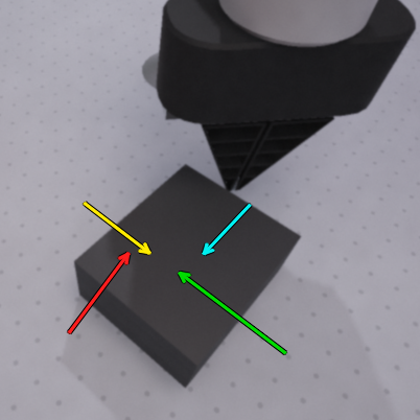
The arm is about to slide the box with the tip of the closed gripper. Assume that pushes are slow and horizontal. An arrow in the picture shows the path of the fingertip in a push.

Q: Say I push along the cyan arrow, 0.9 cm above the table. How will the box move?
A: It slides along with almost no turn.
